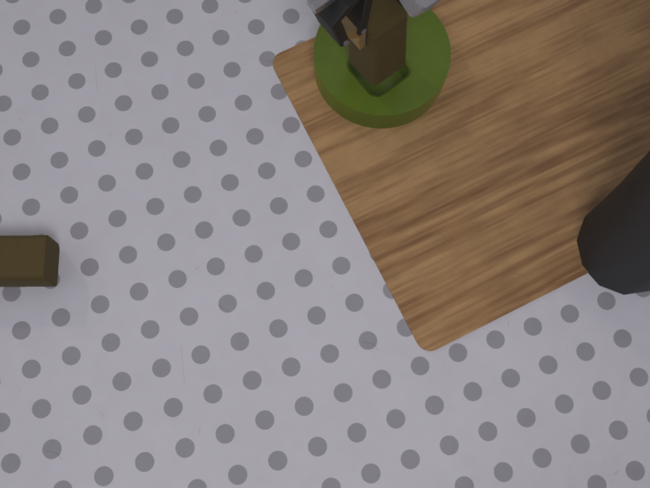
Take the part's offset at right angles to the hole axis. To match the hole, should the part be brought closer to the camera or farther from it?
Farther

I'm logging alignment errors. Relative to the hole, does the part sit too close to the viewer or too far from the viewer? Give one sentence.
It sits too close to the viewer.

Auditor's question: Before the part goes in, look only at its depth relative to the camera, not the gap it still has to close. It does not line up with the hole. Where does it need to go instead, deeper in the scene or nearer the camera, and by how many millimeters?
Deeper in the scene, 2.3 mm

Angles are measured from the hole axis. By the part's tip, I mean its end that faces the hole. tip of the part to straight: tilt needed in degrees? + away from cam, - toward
+7°

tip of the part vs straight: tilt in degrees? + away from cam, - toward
-7°

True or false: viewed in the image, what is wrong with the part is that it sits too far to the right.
False

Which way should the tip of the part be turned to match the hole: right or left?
Left

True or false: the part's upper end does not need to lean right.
false

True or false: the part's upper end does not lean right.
true
